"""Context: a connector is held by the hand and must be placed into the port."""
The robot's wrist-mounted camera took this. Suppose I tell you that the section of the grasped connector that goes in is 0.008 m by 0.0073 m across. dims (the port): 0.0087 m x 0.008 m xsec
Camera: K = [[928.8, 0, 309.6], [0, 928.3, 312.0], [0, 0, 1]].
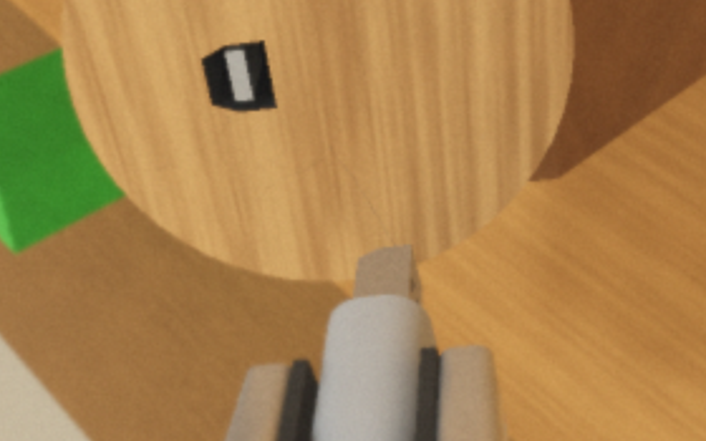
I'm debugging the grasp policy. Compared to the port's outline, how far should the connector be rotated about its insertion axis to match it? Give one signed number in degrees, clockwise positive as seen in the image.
6°

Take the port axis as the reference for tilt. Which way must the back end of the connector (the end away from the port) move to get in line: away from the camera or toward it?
Toward it

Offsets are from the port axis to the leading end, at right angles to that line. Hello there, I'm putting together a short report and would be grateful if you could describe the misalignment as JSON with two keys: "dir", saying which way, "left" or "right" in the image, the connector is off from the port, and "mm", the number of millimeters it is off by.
{"dir": "right", "mm": 21.6}

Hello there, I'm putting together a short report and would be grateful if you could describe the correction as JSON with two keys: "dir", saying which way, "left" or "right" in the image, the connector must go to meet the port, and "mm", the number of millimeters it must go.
{"dir": "left", "mm": 21.6}

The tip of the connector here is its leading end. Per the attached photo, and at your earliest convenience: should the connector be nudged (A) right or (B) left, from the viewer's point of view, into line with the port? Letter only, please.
B

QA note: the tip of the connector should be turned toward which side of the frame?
Left

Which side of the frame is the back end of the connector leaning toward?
Left

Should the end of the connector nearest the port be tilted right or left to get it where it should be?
left

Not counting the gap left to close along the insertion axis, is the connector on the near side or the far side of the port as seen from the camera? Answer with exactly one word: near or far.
far

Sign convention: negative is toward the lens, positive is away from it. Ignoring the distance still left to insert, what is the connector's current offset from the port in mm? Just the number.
22.0
